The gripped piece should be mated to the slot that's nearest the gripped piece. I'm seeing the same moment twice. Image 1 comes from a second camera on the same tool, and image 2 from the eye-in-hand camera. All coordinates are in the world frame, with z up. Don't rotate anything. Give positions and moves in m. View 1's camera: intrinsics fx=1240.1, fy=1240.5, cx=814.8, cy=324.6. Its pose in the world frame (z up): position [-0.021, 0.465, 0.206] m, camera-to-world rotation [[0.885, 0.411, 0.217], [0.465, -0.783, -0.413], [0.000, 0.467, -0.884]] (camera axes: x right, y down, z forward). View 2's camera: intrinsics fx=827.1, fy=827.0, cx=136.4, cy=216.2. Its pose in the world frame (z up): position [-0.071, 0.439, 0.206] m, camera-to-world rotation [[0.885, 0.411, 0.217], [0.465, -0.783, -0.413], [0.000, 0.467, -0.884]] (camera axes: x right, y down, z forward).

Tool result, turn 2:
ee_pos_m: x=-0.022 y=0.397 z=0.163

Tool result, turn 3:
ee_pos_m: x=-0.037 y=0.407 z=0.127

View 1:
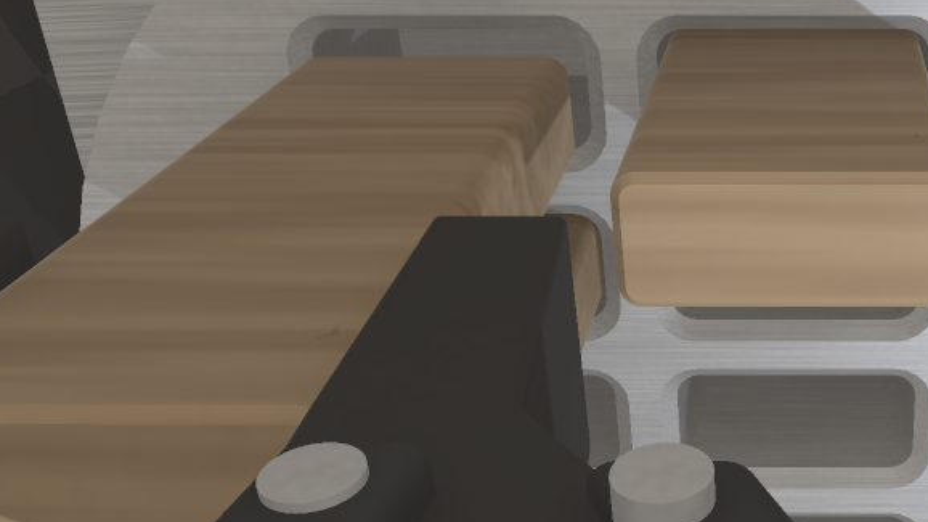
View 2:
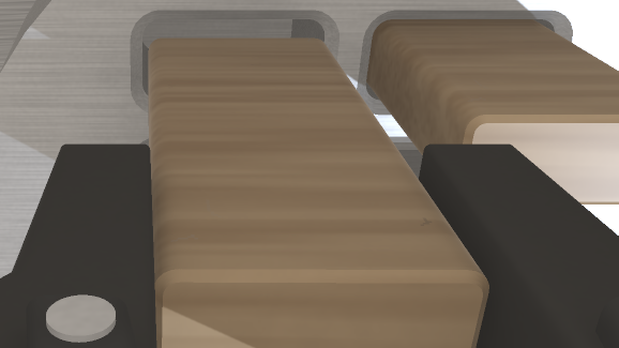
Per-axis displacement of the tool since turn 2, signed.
x=-0.015 y=0.010 z=-0.036
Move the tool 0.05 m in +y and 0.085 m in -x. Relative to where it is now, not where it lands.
x=-0.085 y=0.050 z=0.000
